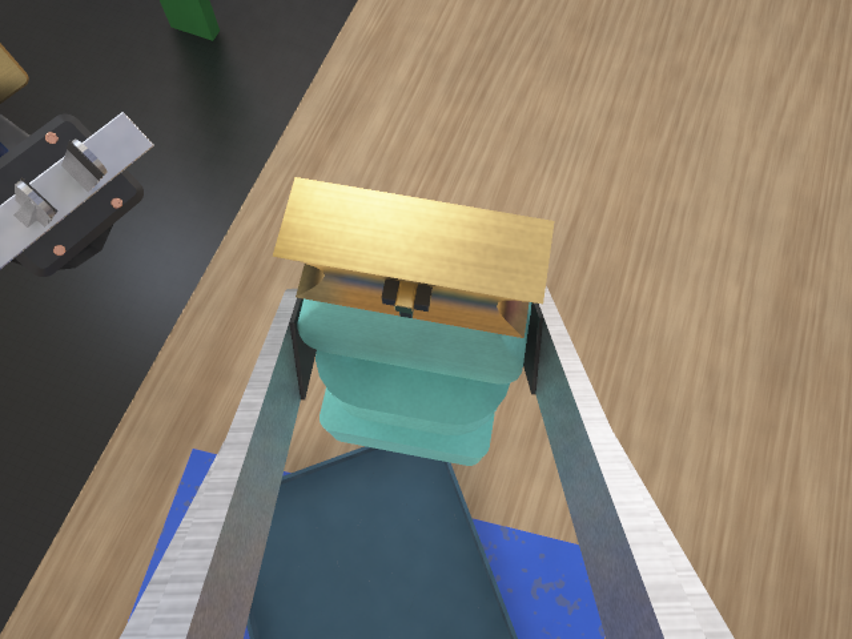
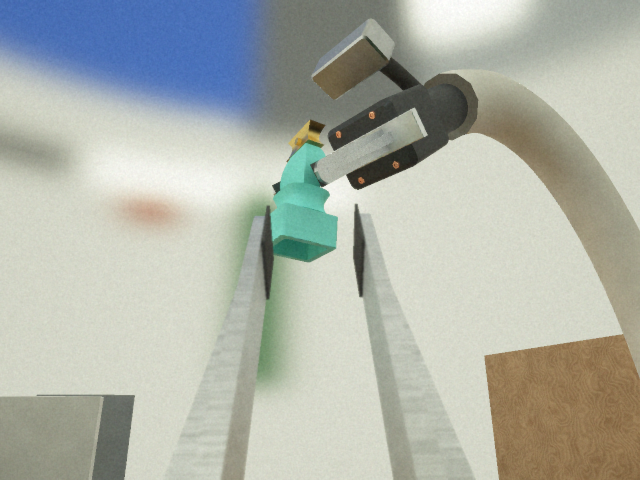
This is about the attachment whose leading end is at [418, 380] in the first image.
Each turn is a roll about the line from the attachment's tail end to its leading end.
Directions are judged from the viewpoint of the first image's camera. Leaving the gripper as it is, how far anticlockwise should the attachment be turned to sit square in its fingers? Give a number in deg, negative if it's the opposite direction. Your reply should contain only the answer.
12.1
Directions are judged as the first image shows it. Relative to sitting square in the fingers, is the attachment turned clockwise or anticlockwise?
Clockwise
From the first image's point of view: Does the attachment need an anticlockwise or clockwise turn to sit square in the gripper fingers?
Anticlockwise
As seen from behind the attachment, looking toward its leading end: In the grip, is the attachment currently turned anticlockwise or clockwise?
Clockwise
